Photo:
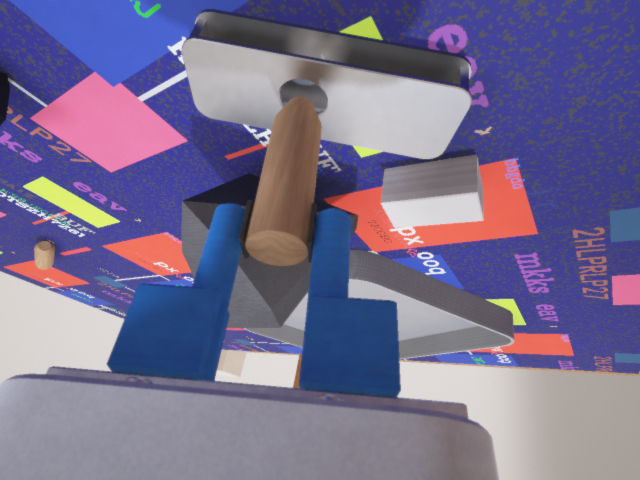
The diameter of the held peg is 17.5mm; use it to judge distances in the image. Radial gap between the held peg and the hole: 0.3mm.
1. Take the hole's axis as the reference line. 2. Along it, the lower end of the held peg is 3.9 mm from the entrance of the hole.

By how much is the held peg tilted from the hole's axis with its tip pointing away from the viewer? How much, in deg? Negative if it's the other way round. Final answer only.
9

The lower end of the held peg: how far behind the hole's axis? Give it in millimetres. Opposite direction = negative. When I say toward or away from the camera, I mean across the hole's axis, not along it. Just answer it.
1

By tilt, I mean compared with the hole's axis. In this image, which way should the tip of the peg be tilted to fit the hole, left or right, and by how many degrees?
Right, 3 degrees
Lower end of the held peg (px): [300, 109]
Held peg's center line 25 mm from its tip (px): [292, 154]
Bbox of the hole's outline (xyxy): [279, 80, 326, 117]
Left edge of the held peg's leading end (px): [286, 105]
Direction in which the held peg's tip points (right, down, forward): [0.09, -0.80, 0.59]
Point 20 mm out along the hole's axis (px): [292, 139]
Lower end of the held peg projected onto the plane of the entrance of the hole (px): [302, 101]
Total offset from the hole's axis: 1 mm
